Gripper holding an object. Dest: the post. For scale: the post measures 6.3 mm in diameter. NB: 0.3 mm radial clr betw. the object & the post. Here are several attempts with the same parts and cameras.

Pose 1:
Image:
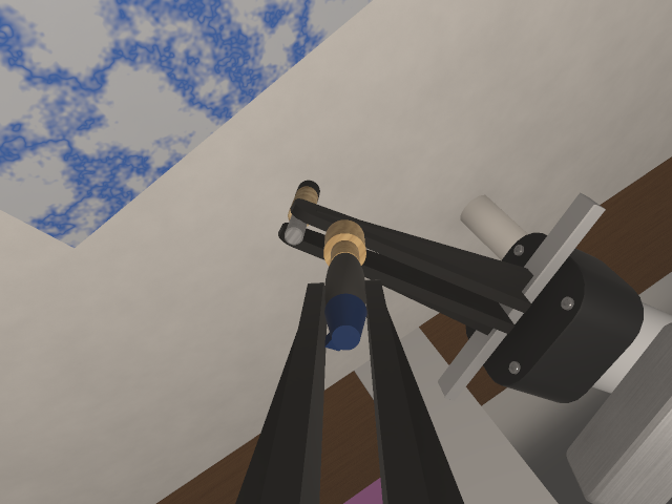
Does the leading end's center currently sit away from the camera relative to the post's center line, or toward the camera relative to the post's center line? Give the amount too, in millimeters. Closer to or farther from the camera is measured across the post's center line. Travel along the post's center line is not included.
Toward, 4.5 mm
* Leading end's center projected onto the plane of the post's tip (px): x=345, y=234

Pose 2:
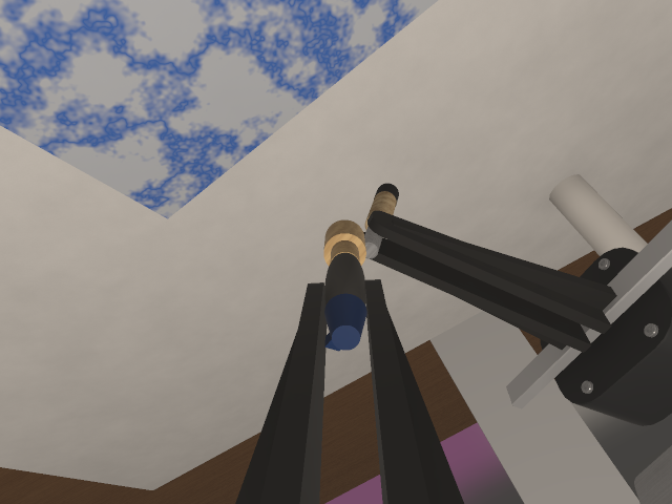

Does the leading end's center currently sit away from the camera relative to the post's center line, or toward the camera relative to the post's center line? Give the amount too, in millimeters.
Toward, 5.4 mm
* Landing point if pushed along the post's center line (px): x=349, y=228

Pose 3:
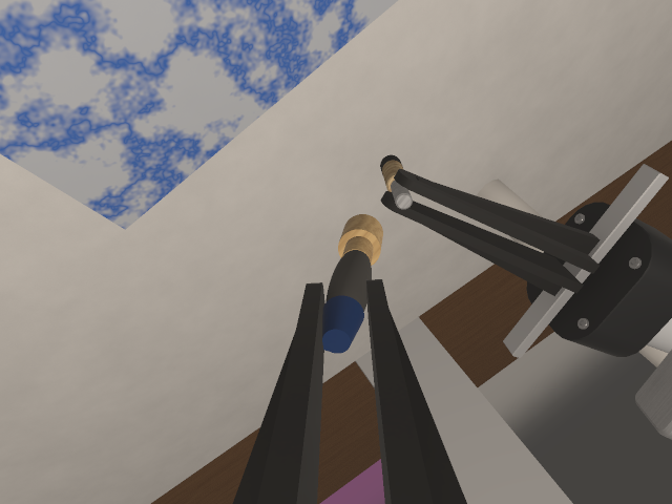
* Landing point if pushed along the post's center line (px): x=360, y=205

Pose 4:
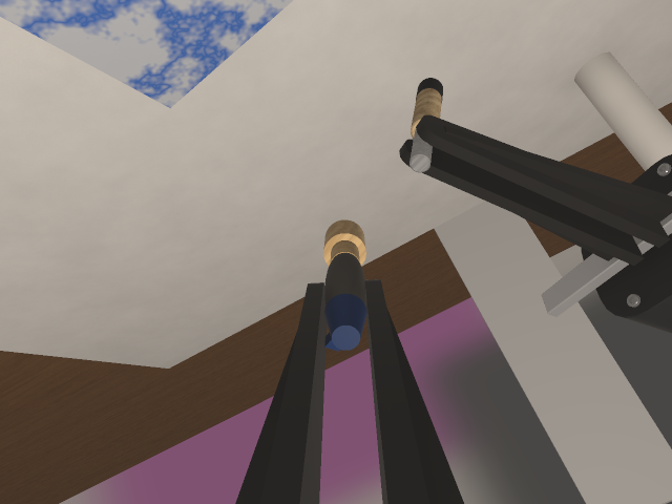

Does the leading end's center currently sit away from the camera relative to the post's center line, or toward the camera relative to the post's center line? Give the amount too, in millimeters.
Away, 25.7 mm
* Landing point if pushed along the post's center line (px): x=350, y=219

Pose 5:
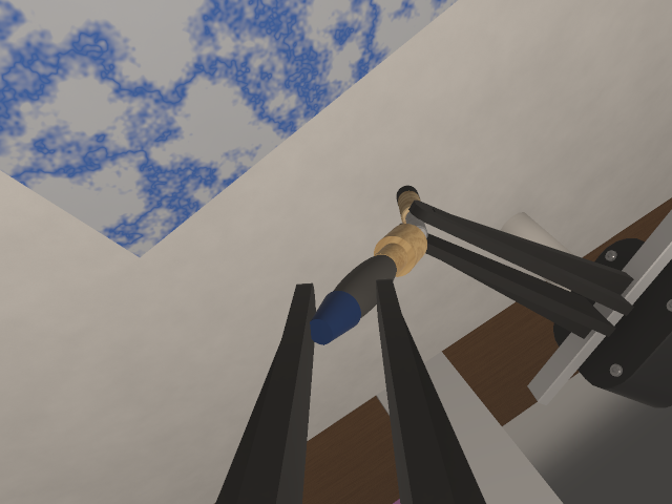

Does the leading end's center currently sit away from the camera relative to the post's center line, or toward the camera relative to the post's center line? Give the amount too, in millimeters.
Toward, 3.2 mm
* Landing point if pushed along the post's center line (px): x=404, y=229
